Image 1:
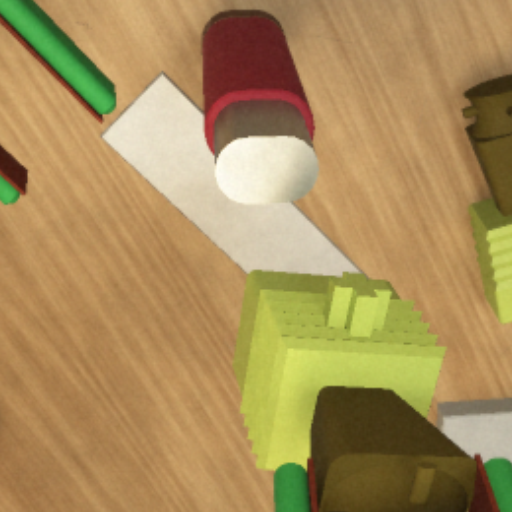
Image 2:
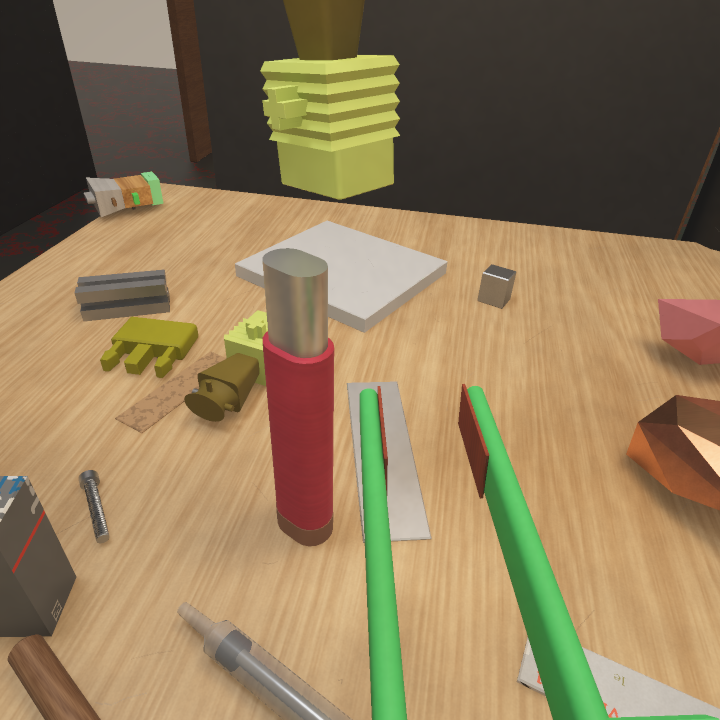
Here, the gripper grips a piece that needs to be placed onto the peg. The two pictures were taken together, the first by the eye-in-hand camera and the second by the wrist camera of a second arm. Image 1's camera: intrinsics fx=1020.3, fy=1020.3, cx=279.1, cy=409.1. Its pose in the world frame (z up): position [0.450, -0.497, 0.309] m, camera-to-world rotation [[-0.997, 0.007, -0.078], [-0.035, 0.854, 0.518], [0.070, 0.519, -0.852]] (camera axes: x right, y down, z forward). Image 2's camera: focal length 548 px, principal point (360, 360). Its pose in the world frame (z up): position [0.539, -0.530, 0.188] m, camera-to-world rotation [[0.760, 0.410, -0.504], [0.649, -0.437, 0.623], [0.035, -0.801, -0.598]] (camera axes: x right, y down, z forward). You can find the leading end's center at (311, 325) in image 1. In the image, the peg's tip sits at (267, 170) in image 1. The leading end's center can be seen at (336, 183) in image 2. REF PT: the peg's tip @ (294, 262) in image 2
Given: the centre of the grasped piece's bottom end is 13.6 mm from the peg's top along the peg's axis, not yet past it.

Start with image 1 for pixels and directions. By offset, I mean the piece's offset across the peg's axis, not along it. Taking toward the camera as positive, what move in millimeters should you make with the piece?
27.8 mm

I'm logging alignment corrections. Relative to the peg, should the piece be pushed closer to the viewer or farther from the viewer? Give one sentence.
It should be pushed closer to the viewer.

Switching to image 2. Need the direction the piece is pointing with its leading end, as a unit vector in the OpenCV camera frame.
[0.05, 0.84, 0.53]

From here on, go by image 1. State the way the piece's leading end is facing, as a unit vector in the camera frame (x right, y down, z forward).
[-0.18, -0.52, 0.83]

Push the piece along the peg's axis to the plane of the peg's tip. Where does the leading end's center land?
(304, 296)

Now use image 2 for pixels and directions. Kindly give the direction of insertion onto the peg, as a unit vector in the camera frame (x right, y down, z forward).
[-0.04, 0.80, 0.60]

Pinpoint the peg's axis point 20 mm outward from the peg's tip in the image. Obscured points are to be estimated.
(292, 191)

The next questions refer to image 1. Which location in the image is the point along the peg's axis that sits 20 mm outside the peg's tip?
(273, 207)

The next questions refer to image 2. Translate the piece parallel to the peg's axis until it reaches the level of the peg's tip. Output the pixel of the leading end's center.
(336, 226)

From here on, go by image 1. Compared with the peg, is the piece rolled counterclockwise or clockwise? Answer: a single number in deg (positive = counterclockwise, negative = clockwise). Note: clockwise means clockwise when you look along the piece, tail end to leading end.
-10

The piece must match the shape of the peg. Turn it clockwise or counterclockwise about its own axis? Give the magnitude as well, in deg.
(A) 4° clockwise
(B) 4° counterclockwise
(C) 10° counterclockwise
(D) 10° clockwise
C

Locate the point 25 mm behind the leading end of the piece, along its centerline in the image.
(341, 390)

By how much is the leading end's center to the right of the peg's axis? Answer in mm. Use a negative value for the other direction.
2.4

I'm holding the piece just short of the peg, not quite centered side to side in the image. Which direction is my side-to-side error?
Rightward.

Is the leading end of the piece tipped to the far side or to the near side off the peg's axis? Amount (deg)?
near side, 2°

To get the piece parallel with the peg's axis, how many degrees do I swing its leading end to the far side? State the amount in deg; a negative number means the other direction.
2

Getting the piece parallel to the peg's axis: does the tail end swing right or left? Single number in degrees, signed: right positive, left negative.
-6

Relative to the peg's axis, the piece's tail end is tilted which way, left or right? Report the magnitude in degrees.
right, 6°

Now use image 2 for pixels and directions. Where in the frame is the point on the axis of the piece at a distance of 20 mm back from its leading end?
(331, 111)

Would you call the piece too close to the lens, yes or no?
No

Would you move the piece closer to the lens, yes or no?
Yes
